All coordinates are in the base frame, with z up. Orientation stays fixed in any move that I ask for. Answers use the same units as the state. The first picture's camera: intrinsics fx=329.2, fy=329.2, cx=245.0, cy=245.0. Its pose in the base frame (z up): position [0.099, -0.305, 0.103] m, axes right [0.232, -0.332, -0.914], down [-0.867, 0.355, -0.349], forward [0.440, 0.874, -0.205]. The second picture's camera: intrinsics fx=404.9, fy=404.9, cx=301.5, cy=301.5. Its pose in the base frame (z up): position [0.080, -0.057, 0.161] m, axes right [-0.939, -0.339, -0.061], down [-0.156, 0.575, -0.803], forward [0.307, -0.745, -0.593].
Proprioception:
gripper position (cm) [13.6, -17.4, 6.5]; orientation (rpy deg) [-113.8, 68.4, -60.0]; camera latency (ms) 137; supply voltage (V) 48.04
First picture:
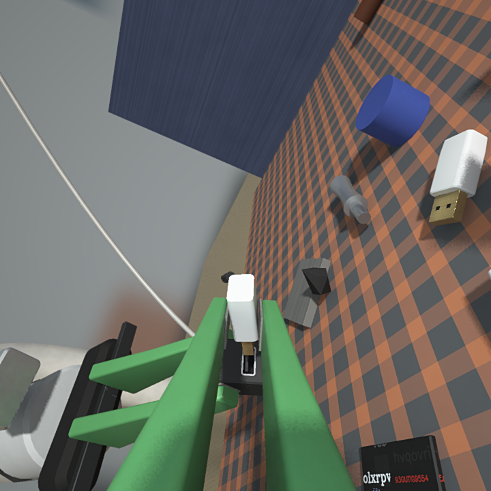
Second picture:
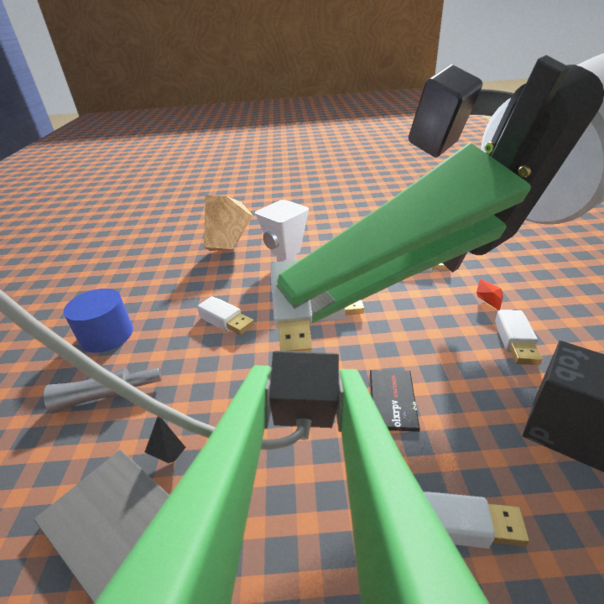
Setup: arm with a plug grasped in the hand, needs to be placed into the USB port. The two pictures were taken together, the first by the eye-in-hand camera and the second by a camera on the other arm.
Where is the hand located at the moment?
[13.6, -17.4, 6.5]
